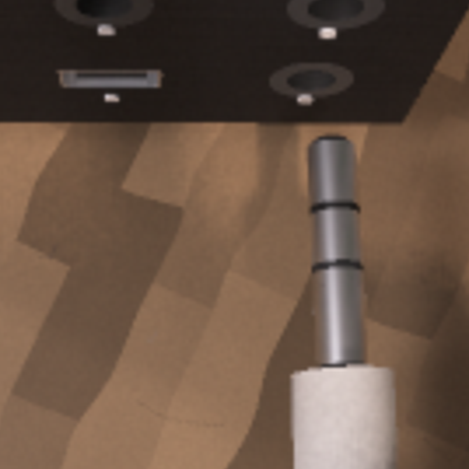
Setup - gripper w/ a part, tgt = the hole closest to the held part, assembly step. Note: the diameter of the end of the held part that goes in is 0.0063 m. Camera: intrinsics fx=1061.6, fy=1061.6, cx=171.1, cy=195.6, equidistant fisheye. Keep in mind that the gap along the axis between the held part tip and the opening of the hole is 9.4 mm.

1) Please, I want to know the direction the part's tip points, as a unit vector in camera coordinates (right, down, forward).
[-0.01, -0.95, 0.31]
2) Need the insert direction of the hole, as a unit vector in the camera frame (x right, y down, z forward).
[0.00, -0.95, 0.30]
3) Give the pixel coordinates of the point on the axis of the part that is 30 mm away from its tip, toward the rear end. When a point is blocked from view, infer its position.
(342,374)
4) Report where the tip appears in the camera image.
(330,141)
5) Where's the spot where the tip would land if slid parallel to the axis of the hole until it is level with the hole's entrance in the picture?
(326,73)
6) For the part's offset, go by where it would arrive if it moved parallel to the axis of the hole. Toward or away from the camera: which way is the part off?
Toward the camera
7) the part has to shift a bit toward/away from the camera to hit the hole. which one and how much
away, 1.8 mm
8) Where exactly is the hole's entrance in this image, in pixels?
(311,80)
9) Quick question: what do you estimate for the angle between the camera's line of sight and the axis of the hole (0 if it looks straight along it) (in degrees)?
66°
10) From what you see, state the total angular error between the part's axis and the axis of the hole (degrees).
0°
